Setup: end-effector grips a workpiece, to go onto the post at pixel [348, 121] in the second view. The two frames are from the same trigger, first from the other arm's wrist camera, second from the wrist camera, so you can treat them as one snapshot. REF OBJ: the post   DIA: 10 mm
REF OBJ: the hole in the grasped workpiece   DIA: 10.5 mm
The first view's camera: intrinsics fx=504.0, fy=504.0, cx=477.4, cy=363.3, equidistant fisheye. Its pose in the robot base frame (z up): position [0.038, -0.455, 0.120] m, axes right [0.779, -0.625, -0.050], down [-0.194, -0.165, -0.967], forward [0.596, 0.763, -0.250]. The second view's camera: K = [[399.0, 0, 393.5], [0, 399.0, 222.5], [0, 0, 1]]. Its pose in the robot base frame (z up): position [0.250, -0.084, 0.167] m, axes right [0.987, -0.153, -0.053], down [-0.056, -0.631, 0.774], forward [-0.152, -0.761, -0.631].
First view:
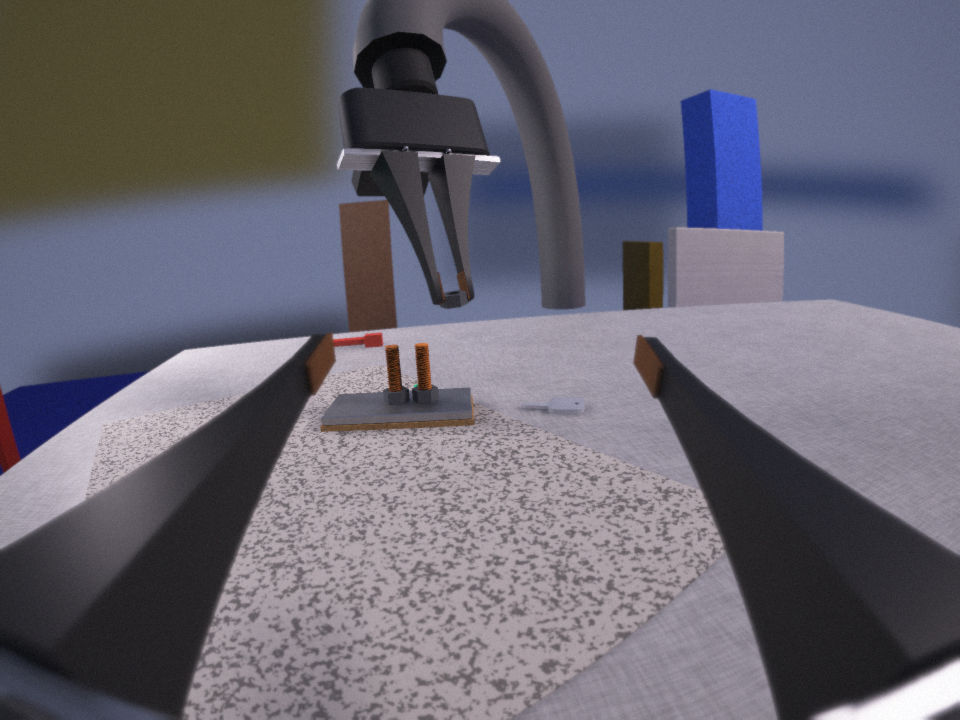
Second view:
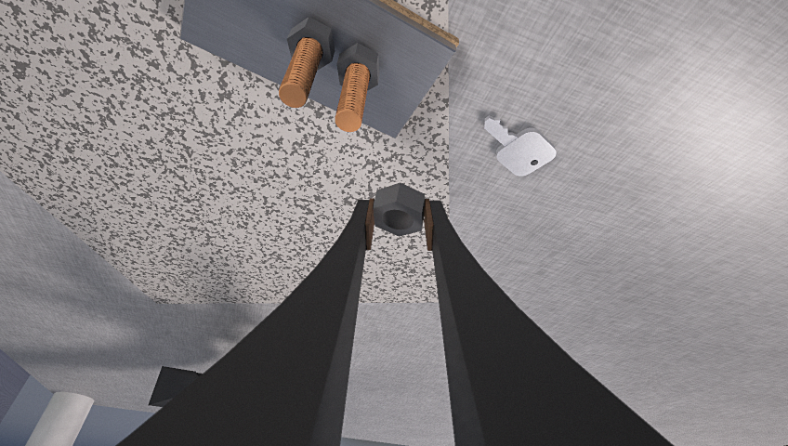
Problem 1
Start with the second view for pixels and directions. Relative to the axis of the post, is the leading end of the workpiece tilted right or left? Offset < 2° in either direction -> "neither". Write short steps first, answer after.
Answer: Leading end at (401, 200)
10 mm back along its center line: (396, 223)
If it were straight, that would be at (400, 223)
The difference has a component of 3.2 px left
At about 3.07 px/mm, that's 3.2 / 3.07 = 1.0 mm
Its back end leans asin(1.0 / 10) = 6° that way, so its leading end points right
=> right
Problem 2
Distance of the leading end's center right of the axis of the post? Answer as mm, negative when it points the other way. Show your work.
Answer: Leading end at (401, 200), post at (348, 121)
Gap along the axis ≈ 25.4 mm
Pushed straight on, it lands at (404, 151)
Its miss has a component of 59.2 px right
Scale that way ≈ 2.71 px/mm
Offset = 59.2 / 2.71 = 21.8 mm
=> 21.8
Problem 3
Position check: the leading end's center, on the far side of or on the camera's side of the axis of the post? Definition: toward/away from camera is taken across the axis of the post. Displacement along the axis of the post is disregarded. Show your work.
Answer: The second view: leading end at (401, 200), post at (348, 121)
The first view: leading end at (454, 305), post at (421, 344)
Let g be the gap along the axis, d the offset away from the second view's camera, and s the offset to the right in the second view
s ≈ 21.8 mm
In the second view it looks 21.3 mm out along the axis: 0.61 g + 0.79 d - 0.1 s = 21.3
In the first view it looks 24.1 mm out along the axis: 0.98 g - 0.2 d + 0.05 s = 24.1
Solving: g = 25.5 mm, d = 10.0 mm
=> far side
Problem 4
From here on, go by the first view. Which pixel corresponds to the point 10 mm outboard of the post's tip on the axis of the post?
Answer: (420, 329)
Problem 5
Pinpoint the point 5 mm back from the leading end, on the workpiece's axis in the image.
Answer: (453, 298)
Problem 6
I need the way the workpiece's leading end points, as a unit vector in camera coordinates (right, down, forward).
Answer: [0.13, 0.94, 0.32]
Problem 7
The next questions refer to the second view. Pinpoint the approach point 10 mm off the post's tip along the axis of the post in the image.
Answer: (344, 139)
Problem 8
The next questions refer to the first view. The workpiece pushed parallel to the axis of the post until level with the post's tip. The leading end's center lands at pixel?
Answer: (456, 342)
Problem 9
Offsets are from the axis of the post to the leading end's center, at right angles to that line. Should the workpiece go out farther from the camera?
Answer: Yes
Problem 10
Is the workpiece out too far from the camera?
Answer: No
